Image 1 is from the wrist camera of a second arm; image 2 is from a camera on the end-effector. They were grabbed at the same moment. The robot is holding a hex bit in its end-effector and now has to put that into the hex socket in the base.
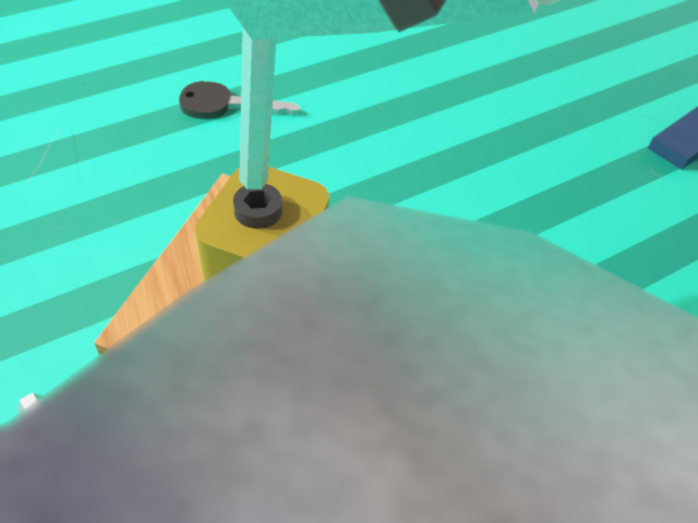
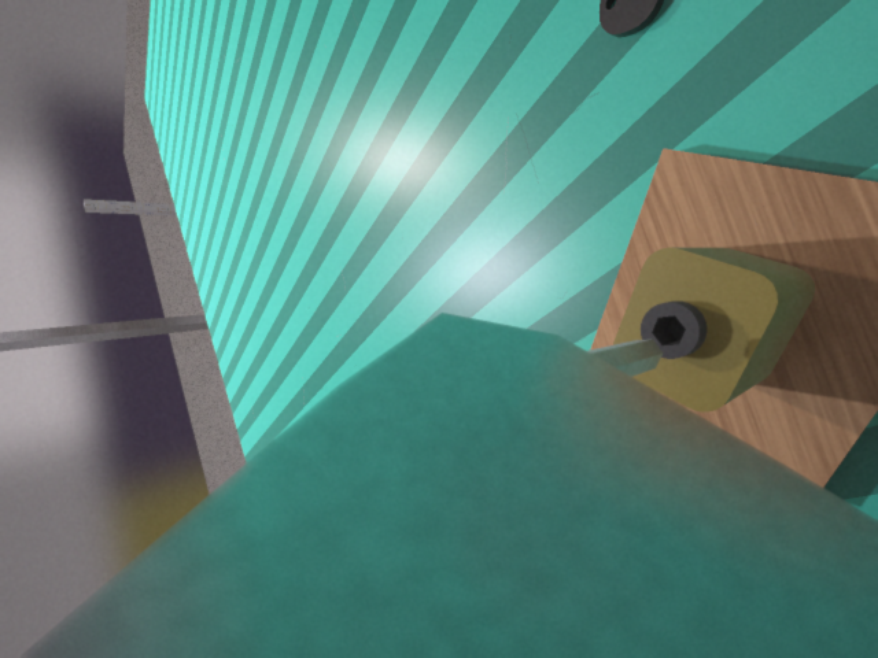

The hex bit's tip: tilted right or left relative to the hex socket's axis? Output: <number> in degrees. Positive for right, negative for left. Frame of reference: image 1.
-5
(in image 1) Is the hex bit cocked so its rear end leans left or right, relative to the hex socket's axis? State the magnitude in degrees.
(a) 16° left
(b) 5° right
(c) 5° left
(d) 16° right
b
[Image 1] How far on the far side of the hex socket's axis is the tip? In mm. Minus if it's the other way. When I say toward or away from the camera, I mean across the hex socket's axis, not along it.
-3.9
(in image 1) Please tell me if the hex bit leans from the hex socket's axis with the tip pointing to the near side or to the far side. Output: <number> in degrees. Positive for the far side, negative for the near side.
-2
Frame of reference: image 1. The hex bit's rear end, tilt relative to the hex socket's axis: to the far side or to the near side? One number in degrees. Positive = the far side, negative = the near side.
2
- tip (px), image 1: (253, 182)
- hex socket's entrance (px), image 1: (257, 199)
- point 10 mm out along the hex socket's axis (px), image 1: (255, 173)
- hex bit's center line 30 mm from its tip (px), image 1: (257, 86)
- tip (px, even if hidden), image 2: (646, 353)
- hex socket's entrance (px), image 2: (668, 330)
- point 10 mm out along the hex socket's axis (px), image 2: (649, 336)
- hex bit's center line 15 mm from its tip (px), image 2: (617, 361)
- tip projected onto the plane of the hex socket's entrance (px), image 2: (666, 347)
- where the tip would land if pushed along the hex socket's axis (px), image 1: (255, 209)
